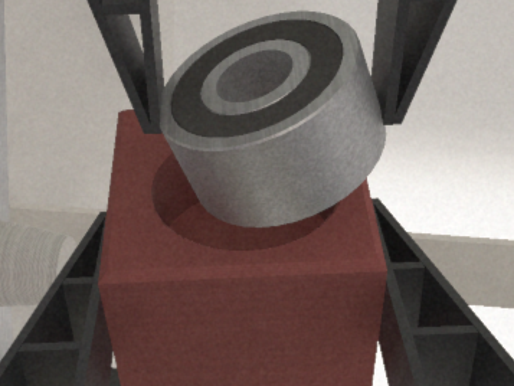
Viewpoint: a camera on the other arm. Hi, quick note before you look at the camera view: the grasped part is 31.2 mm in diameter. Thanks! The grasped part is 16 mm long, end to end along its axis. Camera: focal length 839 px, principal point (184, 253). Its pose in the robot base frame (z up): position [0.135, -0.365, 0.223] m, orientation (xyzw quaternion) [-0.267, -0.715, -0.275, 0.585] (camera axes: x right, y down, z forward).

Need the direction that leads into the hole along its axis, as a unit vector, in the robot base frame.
[0.00, 1.00, 0.02]

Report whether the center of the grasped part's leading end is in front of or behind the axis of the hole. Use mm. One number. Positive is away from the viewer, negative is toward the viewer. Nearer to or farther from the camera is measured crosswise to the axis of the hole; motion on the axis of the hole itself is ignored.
-3.0

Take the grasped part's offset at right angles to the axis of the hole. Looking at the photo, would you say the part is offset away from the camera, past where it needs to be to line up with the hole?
No

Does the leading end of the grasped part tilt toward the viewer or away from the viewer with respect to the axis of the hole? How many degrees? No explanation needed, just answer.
away, 1.1°

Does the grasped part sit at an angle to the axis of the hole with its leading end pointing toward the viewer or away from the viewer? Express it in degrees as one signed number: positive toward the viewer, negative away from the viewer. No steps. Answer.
-1.1

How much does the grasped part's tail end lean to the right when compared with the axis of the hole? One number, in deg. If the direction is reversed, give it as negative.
-18.2

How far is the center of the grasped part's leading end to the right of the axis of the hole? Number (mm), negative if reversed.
6.9

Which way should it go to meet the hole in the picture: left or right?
Left

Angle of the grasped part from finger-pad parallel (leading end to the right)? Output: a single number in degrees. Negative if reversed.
19.6

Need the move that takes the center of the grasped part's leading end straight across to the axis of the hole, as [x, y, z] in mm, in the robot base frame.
[-2.1, 0.1, -7.2]

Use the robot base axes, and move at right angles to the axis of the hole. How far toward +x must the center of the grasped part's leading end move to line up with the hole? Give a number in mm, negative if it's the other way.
-2.1
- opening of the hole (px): (244, 181)
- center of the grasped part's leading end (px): (287, 154)
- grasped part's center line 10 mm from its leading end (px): (266, 105)
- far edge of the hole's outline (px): (245, 125)
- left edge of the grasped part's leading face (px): (195, 179)
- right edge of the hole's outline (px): (340, 179)
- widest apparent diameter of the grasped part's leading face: 201 px
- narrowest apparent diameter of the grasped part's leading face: 122 px
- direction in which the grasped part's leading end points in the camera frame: [0.39, 0.65, 0.65]
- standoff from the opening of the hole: 8.0 mm
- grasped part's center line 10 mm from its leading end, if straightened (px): (287, 100)
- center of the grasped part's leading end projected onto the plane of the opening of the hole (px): (286, 192)
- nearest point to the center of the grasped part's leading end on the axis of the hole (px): (243, 143)
